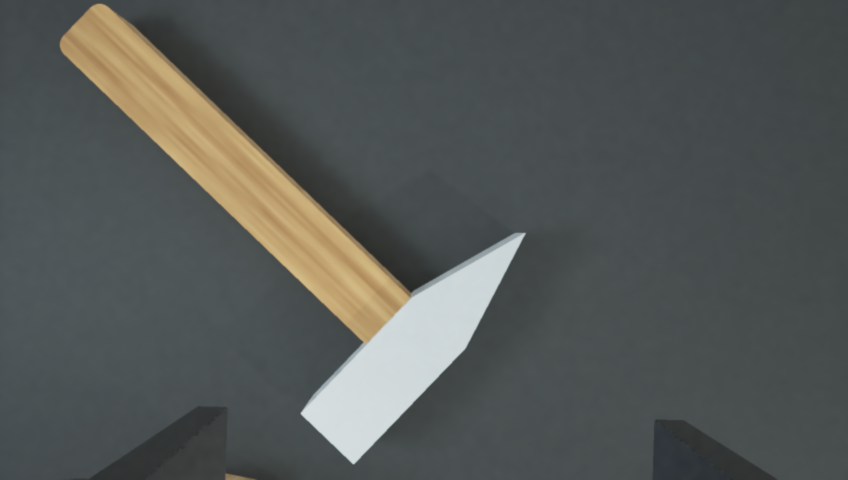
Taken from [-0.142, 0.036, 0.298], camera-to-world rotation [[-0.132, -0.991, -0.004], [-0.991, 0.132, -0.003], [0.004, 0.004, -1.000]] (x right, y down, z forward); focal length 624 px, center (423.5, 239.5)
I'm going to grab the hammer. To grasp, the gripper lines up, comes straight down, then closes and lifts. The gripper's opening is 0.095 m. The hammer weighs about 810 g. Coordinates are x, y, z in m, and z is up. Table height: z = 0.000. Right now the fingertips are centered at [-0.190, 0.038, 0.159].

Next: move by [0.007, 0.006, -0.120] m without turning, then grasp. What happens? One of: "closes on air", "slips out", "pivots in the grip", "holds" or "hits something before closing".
closes on air

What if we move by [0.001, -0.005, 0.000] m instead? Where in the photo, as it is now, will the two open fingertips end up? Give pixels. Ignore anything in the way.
[246, 439] and [673, 452]

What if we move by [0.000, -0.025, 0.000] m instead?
[336, 431] and [762, 444]

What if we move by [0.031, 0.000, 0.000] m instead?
[207, 306] and [634, 319]

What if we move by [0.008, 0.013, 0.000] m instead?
[164, 417] and [591, 430]

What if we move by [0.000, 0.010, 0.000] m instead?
[179, 452] and [606, 464]

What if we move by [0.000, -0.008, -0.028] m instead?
[289, 407] and [645, 417]
